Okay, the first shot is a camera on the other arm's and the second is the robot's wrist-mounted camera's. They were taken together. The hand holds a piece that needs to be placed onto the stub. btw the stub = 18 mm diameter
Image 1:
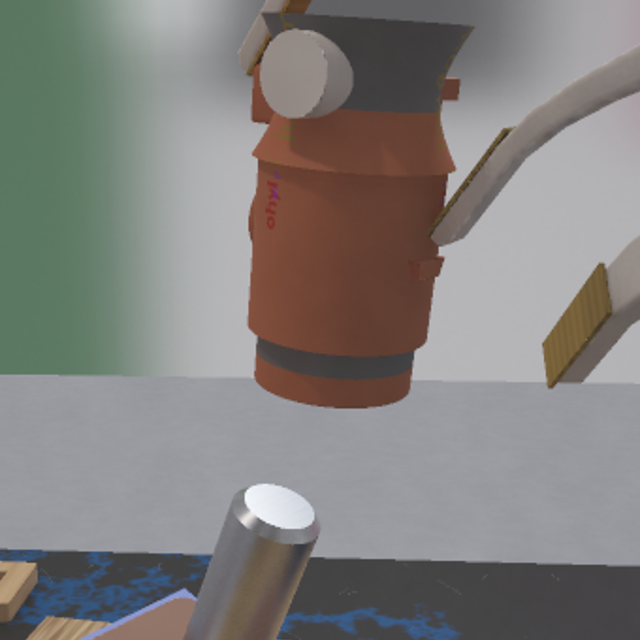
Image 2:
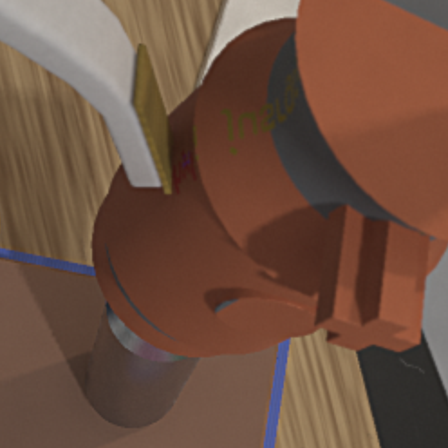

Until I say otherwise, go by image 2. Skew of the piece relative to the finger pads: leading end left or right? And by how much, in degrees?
Left, 31°
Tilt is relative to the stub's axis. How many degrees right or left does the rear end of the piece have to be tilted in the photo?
15° left.
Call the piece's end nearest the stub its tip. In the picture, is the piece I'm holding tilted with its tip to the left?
Yes
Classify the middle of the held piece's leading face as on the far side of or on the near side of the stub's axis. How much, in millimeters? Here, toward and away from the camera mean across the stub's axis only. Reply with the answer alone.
Near side, 2.0 mm
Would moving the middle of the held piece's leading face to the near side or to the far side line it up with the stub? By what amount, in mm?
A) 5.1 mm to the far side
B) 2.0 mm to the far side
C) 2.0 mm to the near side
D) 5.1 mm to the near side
B
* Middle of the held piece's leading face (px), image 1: (331, 382)
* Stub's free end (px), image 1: (279, 506)
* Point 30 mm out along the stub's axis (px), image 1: (330, 372)
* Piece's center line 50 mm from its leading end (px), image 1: (360, 92)
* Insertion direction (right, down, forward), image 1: [-0.29, 0.82, 0.49]
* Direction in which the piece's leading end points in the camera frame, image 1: [-0.06, 0.93, 0.36]
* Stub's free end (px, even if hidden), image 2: (166, 303)
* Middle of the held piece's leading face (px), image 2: (190, 257)
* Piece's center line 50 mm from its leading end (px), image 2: (388, 121)
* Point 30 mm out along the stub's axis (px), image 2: (194, 235)
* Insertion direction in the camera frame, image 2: [-0.31, 0.34, 0.89]
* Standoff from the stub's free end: 27.3 mm
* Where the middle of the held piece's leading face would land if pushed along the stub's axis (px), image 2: (165, 316)
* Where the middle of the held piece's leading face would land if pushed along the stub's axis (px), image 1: (285, 502)
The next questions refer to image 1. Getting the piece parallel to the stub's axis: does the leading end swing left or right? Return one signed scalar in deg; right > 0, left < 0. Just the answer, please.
-15
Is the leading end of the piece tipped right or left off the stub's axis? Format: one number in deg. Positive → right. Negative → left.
+15
